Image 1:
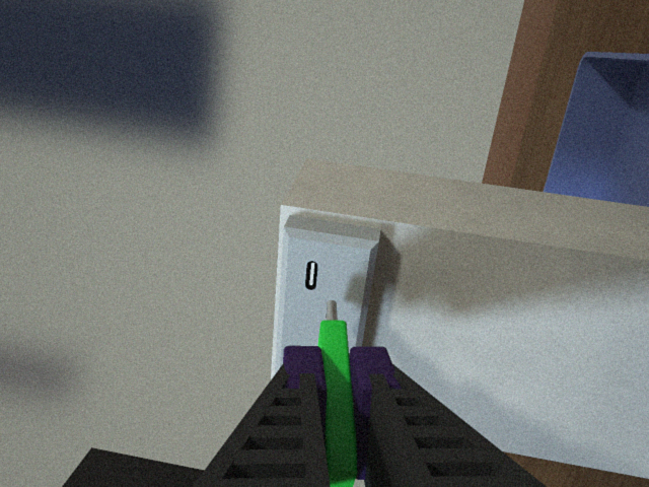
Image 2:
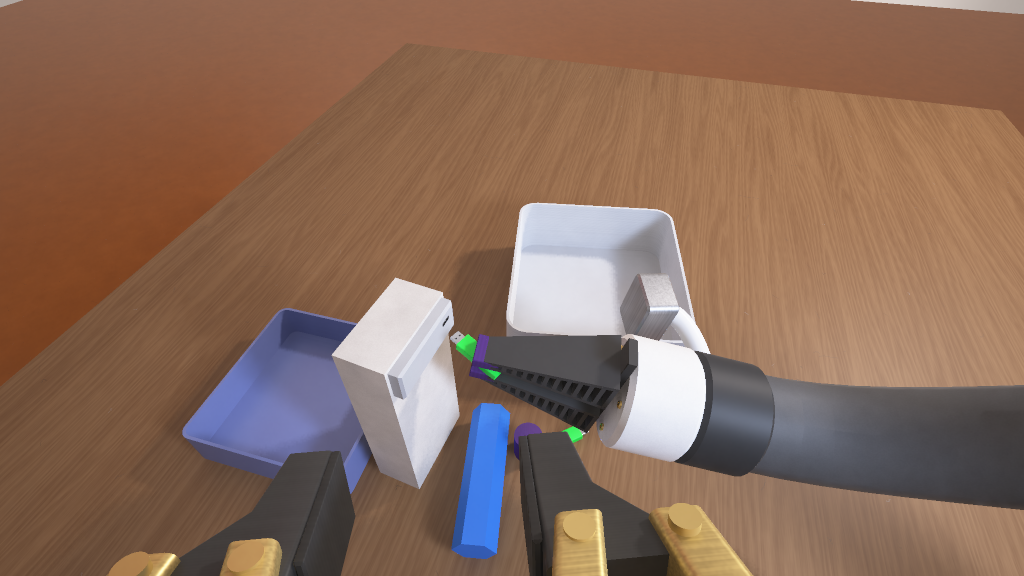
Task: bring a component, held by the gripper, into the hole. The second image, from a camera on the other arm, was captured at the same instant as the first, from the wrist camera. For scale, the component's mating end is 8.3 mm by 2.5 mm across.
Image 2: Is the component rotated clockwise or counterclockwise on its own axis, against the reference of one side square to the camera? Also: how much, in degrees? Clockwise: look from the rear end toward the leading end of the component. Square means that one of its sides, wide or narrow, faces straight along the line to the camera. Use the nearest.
Unclear from this view: probably between 61 degrees clockwise and 23 degrees clockwise. A closer look or another angle would help.
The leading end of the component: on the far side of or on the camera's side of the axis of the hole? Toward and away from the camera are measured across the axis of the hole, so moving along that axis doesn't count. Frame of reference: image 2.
Far side
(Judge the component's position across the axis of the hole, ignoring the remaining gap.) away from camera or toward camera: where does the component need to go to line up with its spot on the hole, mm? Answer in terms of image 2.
toward camera, 2.8 mm
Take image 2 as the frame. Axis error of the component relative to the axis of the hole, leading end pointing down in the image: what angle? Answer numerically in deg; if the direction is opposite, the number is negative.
-20
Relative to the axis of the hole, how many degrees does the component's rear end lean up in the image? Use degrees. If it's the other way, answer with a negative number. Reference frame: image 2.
-20
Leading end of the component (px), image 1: (330, 310)
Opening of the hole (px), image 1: (311, 275)
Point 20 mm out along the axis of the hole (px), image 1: (295, 323)
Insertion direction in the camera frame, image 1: [0.15, -0.47, 0.87]
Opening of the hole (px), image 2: (445, 321)
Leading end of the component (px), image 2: (454, 334)
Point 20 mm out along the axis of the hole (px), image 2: (472, 330)
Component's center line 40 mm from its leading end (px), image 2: (499, 372)
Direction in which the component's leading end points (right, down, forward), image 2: [-0.76, -0.58, 0.28]
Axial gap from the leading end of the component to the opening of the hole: 7.7 mm
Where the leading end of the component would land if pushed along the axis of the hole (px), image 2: (443, 331)
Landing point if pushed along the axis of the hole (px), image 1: (334, 292)
